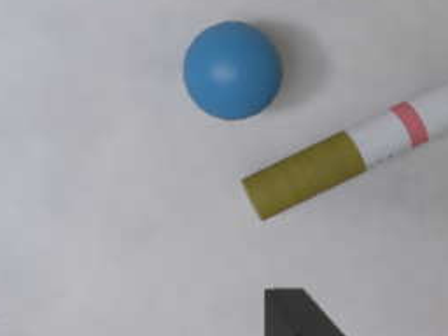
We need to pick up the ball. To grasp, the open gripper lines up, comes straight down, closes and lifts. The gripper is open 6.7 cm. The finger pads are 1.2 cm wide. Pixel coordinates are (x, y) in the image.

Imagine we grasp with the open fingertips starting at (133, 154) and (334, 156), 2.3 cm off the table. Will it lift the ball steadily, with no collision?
No.
